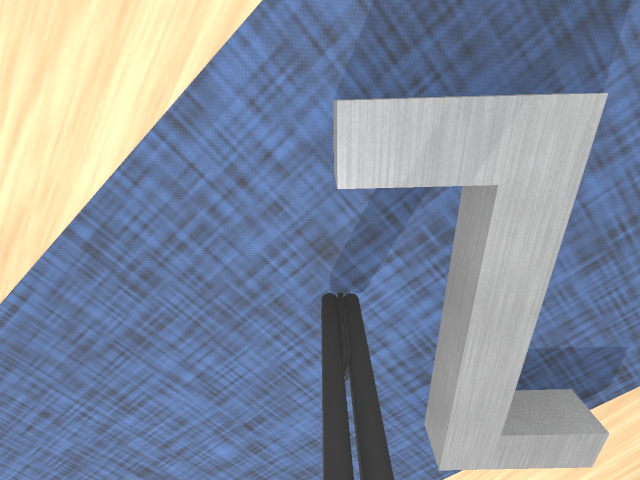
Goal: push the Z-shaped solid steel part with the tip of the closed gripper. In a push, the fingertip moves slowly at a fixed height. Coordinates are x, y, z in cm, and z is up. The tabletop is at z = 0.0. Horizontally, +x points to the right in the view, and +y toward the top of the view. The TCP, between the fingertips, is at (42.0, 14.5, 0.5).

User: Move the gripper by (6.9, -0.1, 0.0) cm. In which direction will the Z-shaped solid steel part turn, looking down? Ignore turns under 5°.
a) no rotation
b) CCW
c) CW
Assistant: a

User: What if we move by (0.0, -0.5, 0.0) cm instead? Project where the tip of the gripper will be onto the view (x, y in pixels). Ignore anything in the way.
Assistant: (339, 315)

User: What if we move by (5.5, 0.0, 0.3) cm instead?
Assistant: (482, 308)

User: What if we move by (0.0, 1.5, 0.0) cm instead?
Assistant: (340, 272)

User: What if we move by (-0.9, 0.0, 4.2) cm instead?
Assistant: (315, 396)
